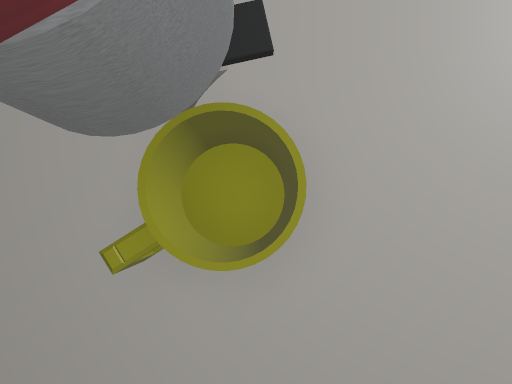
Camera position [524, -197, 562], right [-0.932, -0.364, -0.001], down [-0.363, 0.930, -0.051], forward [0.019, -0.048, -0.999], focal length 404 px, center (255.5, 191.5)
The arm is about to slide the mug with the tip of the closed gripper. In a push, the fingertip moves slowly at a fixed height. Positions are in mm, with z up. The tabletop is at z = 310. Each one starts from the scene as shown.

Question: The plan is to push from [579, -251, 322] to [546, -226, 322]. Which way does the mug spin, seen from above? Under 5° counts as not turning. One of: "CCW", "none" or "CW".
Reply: CW

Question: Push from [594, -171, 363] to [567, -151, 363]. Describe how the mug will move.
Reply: It slides, and turns counterclockwise by about 20° (seen from above).

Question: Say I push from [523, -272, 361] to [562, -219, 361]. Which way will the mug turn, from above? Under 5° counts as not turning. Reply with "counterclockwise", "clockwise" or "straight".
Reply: counterclockwise

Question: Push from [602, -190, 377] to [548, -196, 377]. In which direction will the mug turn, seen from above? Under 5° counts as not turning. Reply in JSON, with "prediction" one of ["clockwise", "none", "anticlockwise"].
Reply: {"prediction": "none"}

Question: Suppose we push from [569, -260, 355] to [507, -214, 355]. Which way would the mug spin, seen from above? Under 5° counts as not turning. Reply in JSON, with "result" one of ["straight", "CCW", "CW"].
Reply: {"result": "CW"}

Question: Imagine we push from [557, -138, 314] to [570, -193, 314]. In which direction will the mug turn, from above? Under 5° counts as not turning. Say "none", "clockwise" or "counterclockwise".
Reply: clockwise

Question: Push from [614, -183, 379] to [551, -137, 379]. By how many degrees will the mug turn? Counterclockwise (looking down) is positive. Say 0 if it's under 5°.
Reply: 36

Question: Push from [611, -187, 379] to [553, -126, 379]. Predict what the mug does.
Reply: It slides, and turns counterclockwise by about 30° (seen from above).
